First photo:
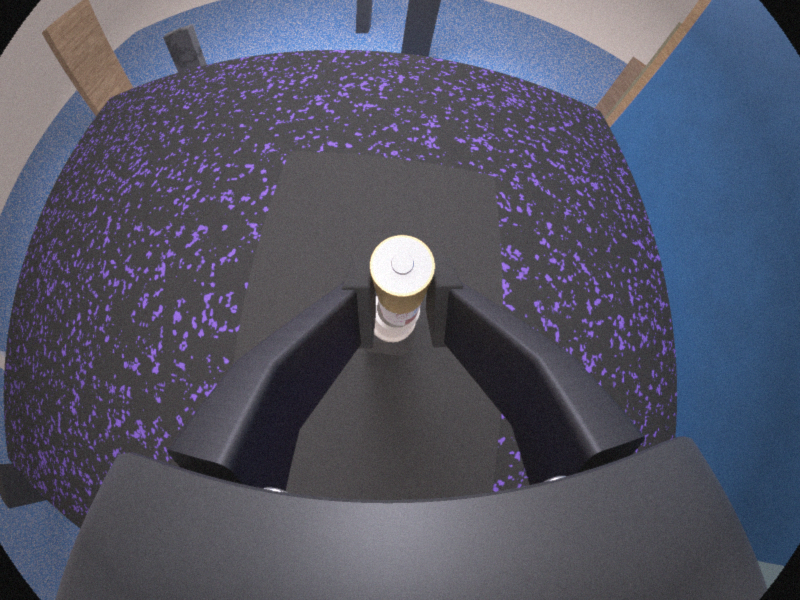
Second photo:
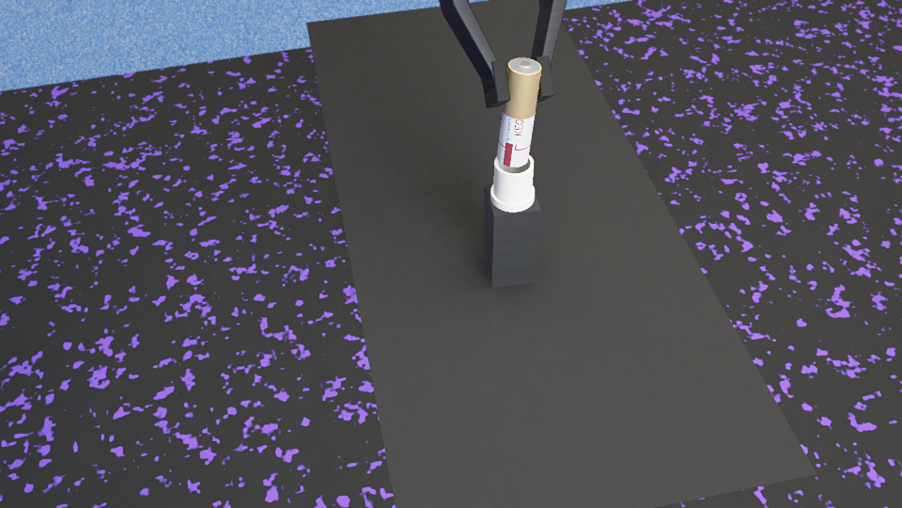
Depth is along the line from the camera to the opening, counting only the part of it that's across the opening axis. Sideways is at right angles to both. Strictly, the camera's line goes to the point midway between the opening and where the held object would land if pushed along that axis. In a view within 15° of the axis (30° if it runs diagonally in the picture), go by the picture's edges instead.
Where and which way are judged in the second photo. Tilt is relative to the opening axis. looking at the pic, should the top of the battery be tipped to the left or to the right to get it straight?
left

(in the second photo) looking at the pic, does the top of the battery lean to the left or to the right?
right

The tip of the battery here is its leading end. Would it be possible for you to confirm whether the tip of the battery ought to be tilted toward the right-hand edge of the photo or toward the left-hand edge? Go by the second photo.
It ought to be tilted toward the right-hand edge.

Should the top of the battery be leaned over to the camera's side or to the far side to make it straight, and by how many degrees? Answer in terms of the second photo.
To the camera's side, 5 degrees.

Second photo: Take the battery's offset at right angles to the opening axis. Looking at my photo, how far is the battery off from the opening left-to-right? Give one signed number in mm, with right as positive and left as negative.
-1 mm
